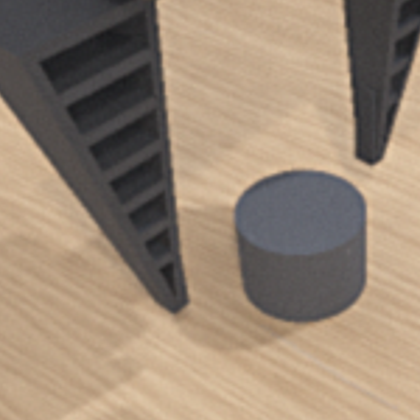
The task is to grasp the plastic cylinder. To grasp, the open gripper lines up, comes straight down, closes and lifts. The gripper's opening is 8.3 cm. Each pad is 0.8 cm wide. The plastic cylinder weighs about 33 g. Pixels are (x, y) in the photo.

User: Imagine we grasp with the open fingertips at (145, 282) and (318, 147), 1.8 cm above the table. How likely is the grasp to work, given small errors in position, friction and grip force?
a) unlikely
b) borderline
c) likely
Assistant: a
